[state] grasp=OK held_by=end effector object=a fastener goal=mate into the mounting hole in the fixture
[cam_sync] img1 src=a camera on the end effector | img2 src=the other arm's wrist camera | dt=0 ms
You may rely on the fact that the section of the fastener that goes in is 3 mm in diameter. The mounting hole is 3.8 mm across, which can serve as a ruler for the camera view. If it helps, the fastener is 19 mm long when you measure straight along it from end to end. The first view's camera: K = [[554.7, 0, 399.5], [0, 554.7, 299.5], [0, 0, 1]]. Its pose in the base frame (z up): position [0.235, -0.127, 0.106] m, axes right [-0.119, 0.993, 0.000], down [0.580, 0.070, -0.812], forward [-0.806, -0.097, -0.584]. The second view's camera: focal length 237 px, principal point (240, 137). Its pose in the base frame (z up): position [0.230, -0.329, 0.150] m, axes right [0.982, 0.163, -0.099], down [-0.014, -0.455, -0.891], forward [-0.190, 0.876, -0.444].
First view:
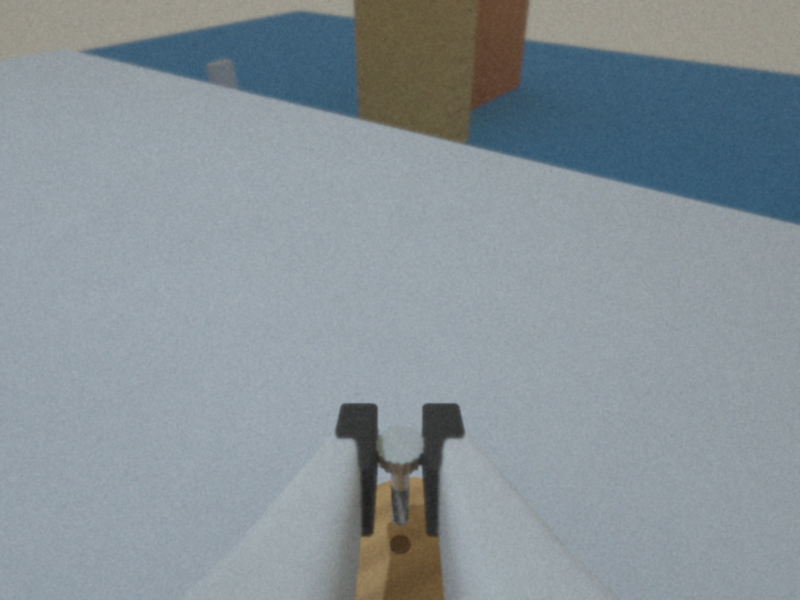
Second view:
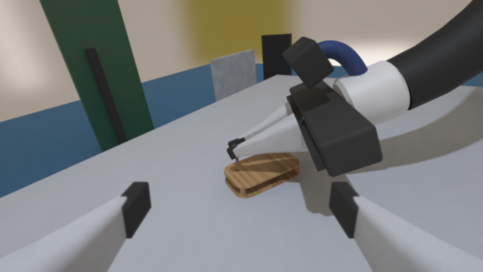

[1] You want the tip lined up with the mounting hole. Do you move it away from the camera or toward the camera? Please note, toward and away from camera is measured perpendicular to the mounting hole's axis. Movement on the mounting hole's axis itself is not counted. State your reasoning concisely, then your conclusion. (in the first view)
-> The first view: tip at (400, 518), mounting hole at (400, 544)
The second view: tip at (237, 162), mounting hole at (237, 170)
Let g be the gap along the axis, d the offset away from the first view's camera, and s the offset to the right in the first view
s ≈ 0.0 mm
In the first view it looks 4.0 mm out along the axis: 0.51 g + 0.86 d = 4.0
In the second view it looks 7.6 mm out along the axis: 0.83 g + 0.07 d + 0.56 s = 7.6
Solving: g = 9.2 mm, d = -0.8 mm
Final answer: away
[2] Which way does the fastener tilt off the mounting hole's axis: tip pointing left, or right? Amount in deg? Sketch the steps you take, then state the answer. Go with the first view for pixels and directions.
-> Tip at (400, 518)
10 mm back along its center line: (400, 480)
If it were straight, that would be at (400, 480)
The difference has a component of 0.0 px right
At about 6.43 px/mm, that's 0.0 / 6.43 = 0.0 mm
Its rear end leans asin(0.0 / 10) = 0° that way
Final answer: 0 deg
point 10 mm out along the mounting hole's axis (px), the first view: (400, 510)
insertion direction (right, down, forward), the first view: [0.00, 0.81, 0.58]
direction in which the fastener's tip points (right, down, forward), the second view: [0.10, 0.89, 0.44]
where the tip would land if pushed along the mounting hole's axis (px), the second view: (238, 170)
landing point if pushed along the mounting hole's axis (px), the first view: (400, 548)
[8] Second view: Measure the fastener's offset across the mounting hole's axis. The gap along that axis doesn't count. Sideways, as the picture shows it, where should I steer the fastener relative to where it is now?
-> Further left
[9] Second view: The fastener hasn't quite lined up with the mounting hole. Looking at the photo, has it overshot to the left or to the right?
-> It has overshot to the right.
